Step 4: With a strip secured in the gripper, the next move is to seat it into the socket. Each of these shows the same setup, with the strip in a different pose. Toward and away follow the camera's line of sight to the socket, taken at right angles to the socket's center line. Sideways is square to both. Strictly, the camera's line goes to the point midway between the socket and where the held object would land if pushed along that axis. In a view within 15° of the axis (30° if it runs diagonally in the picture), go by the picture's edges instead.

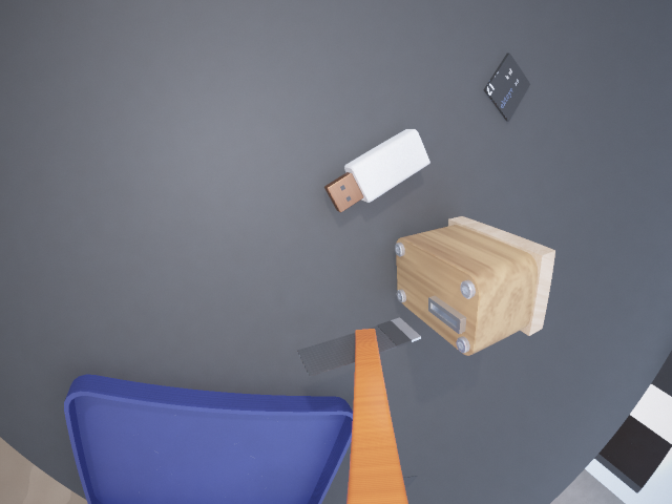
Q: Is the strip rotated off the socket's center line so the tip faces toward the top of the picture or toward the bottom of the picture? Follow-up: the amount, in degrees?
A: 0 degrees
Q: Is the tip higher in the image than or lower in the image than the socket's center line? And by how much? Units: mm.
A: 0.0 mm
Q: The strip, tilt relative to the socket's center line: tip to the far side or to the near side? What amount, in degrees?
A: 0 degrees
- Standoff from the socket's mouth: 15.4 mm

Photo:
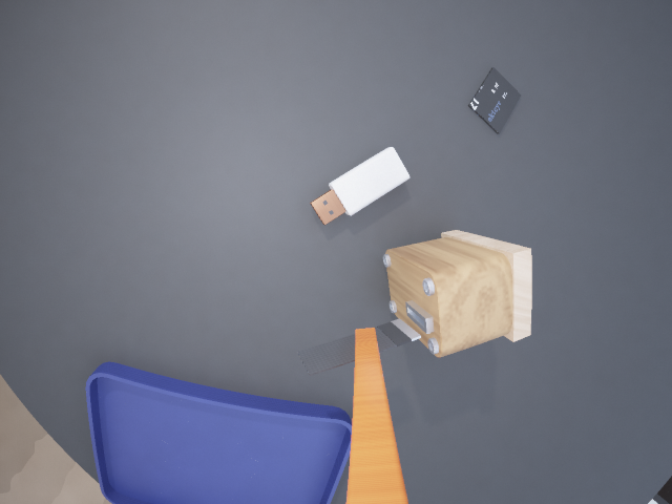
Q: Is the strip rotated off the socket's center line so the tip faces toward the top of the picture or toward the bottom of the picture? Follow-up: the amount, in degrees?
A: Up, 4 degrees
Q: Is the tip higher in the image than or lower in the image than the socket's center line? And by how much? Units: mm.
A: Lower, 3.4 mm
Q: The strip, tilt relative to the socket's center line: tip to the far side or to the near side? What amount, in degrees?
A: Far side, 8 degrees
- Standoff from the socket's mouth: 5.8 mm

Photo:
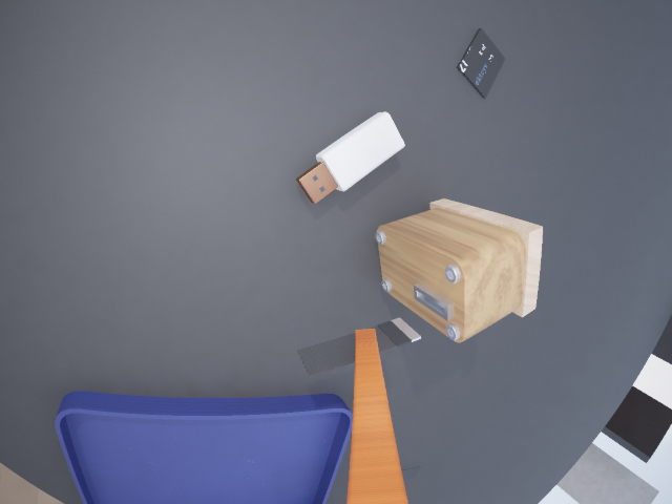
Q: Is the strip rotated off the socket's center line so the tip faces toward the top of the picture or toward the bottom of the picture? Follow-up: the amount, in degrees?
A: Down, 5 degrees
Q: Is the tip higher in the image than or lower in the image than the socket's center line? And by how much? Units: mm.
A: Lower, 5.3 mm
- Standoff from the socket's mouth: 9.8 mm

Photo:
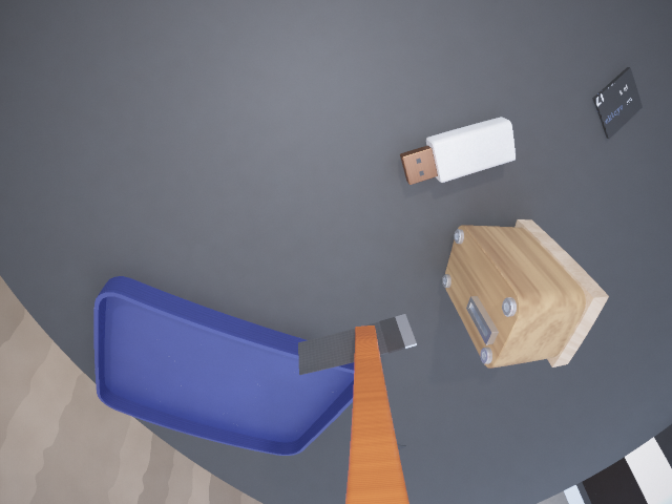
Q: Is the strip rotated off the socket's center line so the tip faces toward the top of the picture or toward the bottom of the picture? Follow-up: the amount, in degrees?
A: Up, 14 degrees
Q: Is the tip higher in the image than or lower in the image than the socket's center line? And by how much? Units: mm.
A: Lower, 1.7 mm
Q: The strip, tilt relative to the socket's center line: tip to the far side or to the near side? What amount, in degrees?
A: Near side, 13 degrees
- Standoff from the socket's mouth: 27.6 mm

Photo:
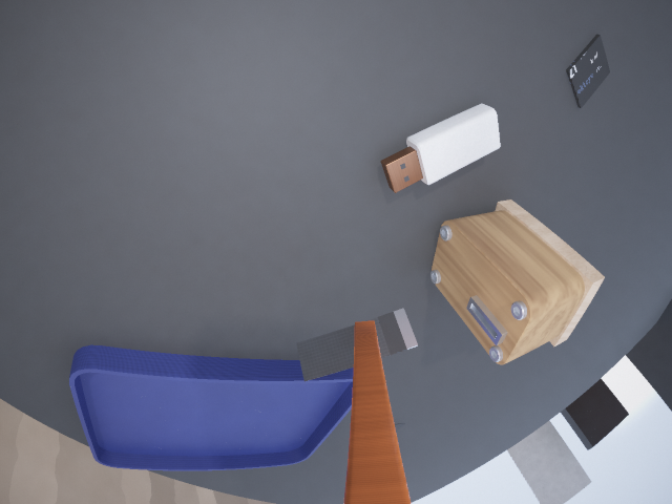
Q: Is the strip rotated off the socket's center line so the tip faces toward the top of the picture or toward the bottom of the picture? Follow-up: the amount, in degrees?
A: Up, 2 degrees
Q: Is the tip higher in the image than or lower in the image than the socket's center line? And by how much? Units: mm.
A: Higher, 6.7 mm
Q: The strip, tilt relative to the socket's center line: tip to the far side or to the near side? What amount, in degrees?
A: Near side, 19 degrees
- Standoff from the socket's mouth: 27.7 mm

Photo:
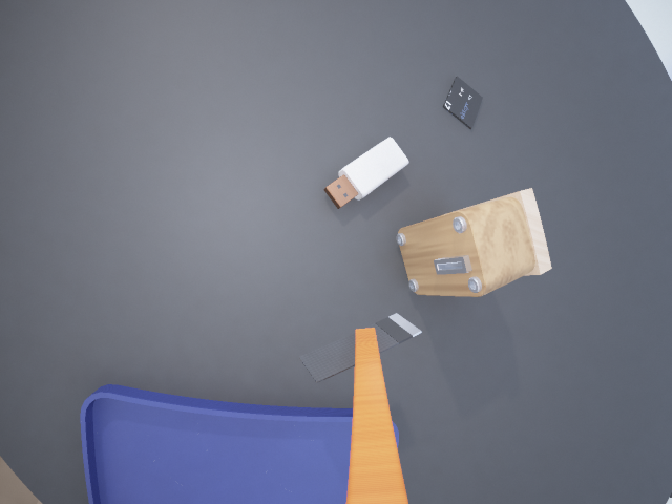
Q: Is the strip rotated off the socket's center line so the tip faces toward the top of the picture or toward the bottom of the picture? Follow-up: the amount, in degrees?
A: Up, 4 degrees
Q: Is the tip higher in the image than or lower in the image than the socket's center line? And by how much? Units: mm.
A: Lower, 14.6 mm
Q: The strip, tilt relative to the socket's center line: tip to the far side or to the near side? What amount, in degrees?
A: Far side, 1 degree
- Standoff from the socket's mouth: 26.7 mm

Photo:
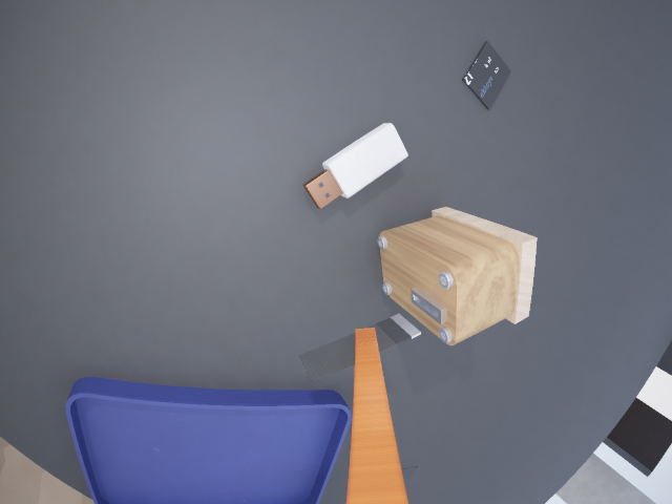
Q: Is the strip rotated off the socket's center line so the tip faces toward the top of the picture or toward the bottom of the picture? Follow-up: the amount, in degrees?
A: Up, 2 degrees
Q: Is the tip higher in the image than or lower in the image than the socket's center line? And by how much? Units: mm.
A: Lower, 3.9 mm
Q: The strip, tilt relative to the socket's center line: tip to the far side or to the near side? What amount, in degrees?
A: Near side, 1 degree
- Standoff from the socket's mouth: 10.9 mm

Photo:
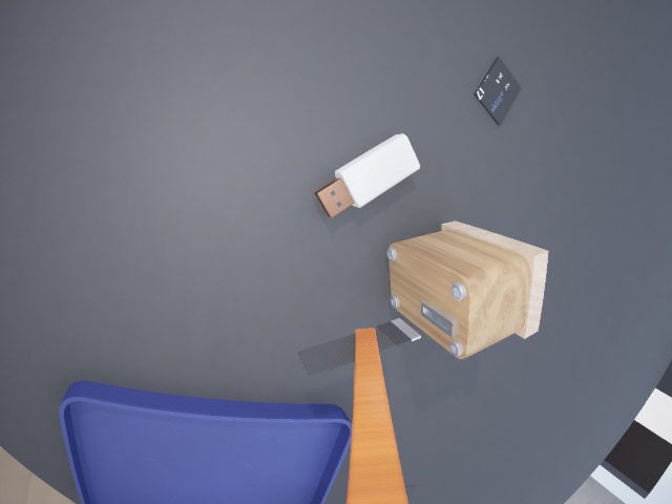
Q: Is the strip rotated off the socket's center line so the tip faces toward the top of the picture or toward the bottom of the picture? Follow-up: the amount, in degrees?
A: 0 degrees
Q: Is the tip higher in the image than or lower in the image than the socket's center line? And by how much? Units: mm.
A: Higher, 0.3 mm
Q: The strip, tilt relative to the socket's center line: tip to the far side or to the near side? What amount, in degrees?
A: 0 degrees
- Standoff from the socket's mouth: 11.9 mm
